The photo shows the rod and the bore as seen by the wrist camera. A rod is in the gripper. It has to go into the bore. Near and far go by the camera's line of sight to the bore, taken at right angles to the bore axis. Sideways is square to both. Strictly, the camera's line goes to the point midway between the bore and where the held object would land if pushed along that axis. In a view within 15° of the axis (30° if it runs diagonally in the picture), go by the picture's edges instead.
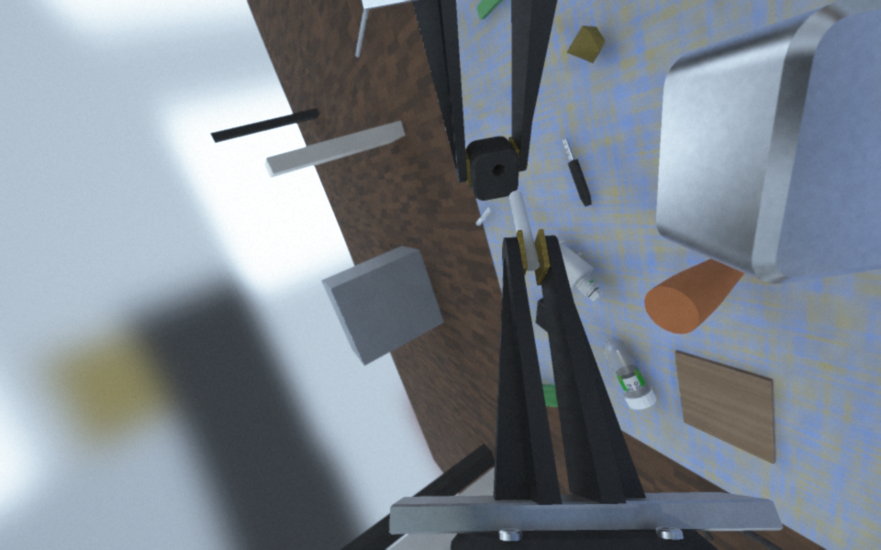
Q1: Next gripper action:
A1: Tilt the rod's rear end 10° right and 3° toward the camera, pivoting on its tip. Move the rod 1 mm left and 1 mm away from the camera. Then slide it straight in.
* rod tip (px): [515, 196]
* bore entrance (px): [498, 170]
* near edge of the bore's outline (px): [496, 165]
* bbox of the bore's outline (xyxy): [492, 164, 504, 176]
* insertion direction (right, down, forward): [-0.12, -0.66, 0.75]
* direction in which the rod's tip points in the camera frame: [0.00, -0.76, 0.65]
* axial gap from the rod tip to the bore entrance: 29 mm
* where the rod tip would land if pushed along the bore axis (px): [499, 166]
